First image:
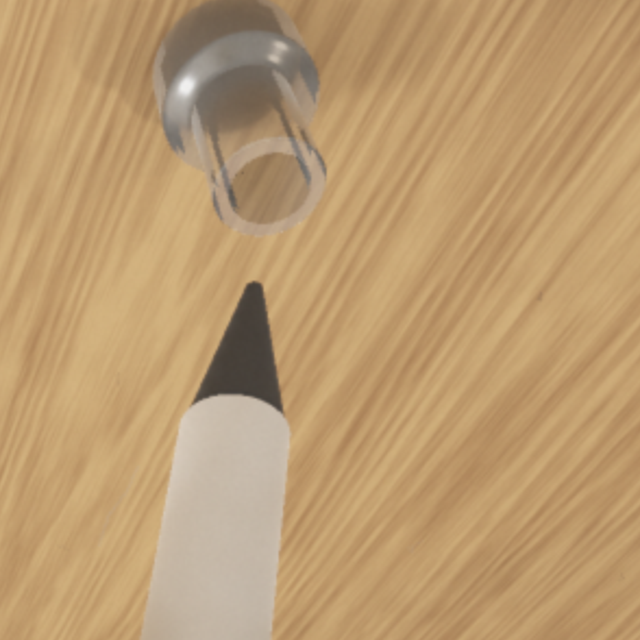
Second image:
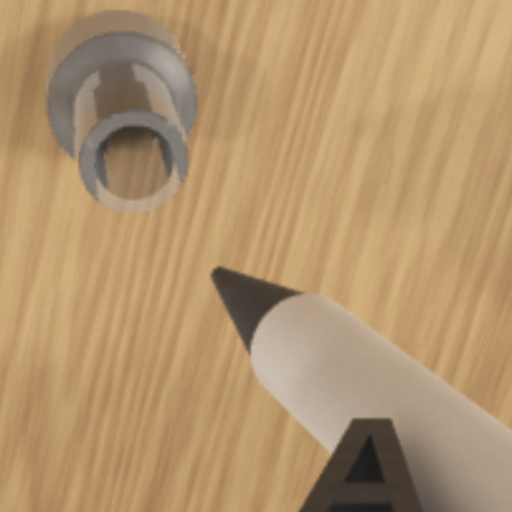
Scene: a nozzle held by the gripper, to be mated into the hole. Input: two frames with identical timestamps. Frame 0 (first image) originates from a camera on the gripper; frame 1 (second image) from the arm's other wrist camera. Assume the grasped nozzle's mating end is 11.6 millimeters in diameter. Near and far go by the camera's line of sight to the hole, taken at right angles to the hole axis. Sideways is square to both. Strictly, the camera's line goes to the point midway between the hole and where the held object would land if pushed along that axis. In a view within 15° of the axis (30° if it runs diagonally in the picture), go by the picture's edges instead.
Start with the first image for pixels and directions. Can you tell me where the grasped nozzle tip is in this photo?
(254, 288)

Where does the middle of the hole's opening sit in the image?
(269, 189)

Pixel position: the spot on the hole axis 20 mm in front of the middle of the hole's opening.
(293, 255)

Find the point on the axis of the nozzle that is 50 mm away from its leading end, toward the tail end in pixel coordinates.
(212, 582)

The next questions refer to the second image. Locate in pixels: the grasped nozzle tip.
(218, 274)

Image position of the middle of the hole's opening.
(134, 162)

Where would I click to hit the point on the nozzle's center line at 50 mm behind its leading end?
(398, 428)

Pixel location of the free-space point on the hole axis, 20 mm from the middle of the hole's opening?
(143, 210)

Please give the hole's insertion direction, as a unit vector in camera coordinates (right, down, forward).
[-0.08, -0.38, 0.92]

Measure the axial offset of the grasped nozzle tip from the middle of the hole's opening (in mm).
34.8 mm

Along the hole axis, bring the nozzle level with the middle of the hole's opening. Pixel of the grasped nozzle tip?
(190, 183)

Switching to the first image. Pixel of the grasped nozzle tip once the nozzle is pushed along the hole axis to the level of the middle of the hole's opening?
(217, 165)

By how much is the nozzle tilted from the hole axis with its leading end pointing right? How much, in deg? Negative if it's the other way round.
14

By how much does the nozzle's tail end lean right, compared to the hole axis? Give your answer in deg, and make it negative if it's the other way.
-14

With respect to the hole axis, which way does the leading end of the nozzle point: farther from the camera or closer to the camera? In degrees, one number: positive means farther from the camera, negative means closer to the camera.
0

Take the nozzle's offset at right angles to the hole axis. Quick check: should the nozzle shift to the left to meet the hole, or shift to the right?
It should shift to the right.

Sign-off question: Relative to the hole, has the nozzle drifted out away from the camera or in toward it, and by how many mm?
In toward the camera, 7.5 mm
